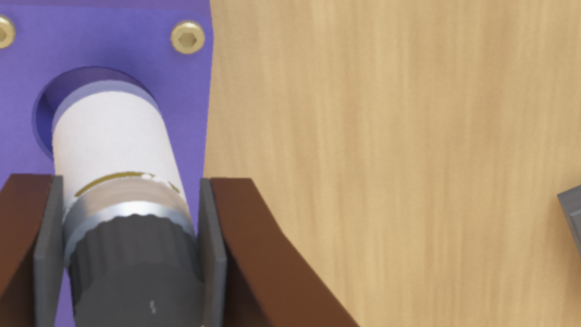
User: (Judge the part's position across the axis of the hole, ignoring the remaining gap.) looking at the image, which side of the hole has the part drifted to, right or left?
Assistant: right
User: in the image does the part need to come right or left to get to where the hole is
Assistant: left
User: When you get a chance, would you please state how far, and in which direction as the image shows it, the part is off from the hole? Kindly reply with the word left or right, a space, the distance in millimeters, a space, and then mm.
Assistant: right 2.1 mm
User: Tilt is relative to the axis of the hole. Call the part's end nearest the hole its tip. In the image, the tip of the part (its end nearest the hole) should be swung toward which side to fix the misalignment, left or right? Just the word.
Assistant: right
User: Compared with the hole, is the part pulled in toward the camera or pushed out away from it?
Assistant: Pulled in
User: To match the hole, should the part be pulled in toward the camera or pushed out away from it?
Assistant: Pushed out
